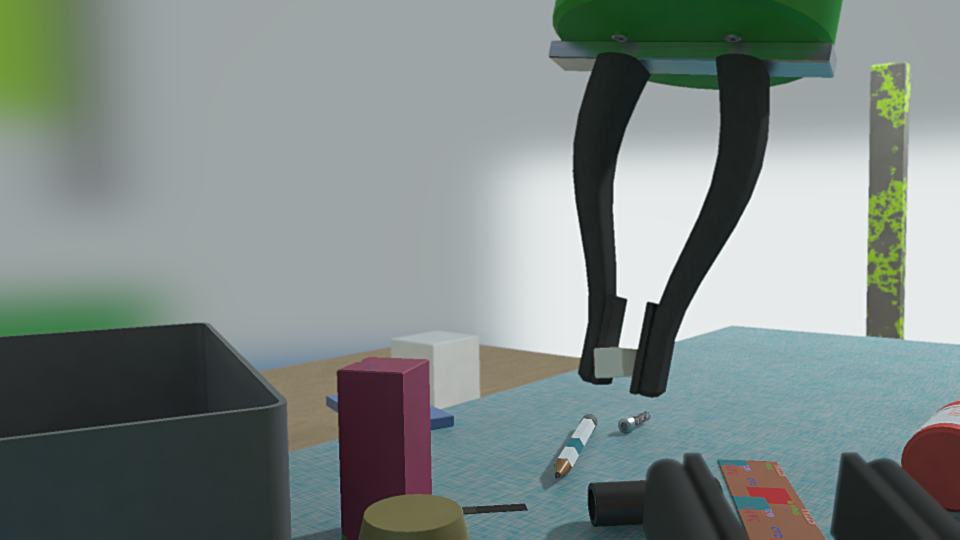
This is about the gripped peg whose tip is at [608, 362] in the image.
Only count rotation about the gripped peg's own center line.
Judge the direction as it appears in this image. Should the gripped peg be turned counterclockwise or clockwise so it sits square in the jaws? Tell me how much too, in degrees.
Clockwise, 15°

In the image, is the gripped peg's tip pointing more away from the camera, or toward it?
Toward

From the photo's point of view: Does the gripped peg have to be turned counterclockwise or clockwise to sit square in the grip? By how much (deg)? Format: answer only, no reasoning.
Clockwise, 15°
